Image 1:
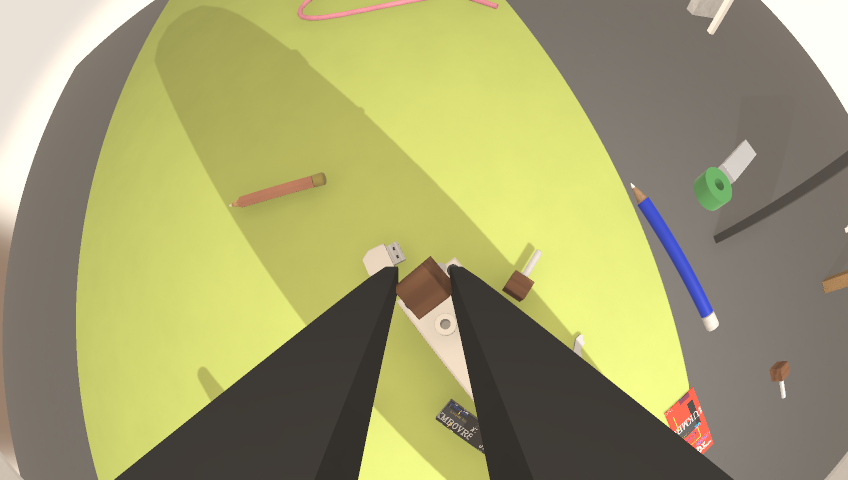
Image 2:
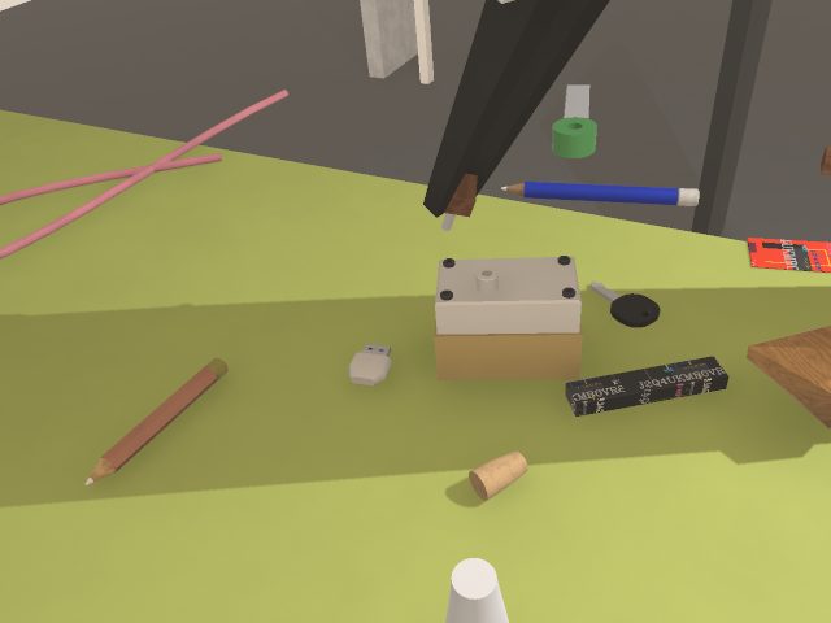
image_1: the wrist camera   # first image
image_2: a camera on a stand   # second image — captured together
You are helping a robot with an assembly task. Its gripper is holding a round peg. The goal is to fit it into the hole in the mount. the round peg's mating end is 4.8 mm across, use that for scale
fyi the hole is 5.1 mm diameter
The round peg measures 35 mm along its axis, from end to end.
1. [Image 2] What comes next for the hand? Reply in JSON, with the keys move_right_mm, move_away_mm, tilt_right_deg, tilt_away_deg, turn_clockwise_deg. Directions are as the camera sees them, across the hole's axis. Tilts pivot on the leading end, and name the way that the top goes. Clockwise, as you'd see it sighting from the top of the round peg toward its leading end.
{"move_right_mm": 18.5, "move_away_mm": -14.4, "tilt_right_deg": -14, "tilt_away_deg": 26, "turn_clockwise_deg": 0}

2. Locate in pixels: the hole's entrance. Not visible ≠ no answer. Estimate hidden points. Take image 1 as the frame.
(445, 324)

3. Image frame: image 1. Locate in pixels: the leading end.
(441, 267)

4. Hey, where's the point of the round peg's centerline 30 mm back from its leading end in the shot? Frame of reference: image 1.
(423, 288)

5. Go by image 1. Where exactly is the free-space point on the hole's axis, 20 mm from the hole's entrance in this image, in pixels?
(443, 321)

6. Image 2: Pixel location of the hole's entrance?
(487, 273)

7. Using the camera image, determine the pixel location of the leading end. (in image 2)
(446, 227)

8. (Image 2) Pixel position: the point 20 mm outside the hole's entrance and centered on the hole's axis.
(486, 238)

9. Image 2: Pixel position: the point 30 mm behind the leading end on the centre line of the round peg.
(458, 191)

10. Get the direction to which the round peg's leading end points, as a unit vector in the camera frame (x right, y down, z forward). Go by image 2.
[-0.15, 0.43, 0.89]

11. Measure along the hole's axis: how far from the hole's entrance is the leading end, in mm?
18.2 mm

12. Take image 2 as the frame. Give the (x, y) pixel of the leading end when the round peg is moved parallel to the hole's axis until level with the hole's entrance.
(448, 258)

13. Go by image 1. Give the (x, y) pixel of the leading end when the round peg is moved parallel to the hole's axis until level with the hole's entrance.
(442, 276)
